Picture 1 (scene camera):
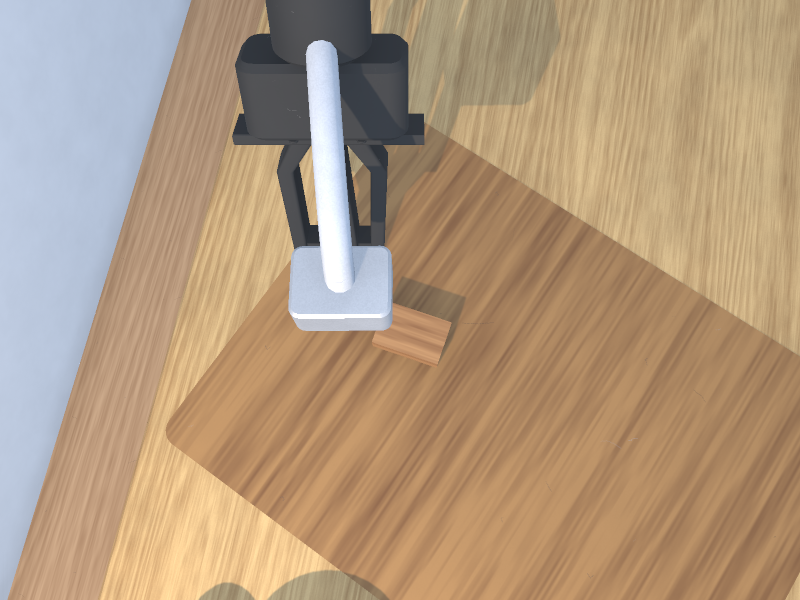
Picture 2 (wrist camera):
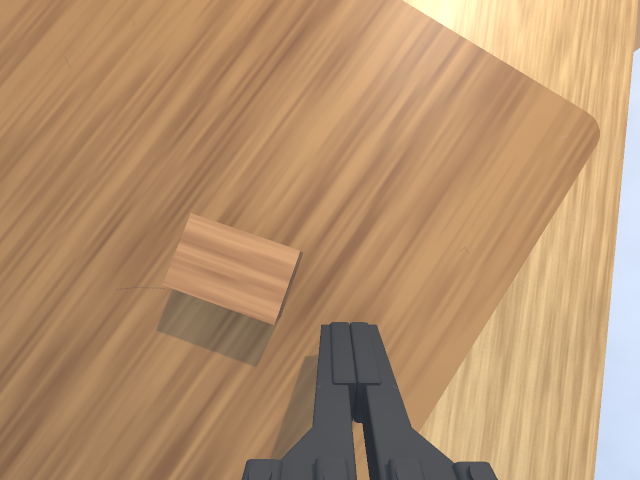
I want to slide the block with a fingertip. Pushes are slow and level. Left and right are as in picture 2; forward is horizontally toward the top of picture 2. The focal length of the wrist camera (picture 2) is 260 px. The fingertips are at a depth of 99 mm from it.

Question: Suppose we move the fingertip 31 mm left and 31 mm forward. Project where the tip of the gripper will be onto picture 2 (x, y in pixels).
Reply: (269, 258)

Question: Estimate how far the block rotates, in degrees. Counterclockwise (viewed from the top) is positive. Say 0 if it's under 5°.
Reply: 17
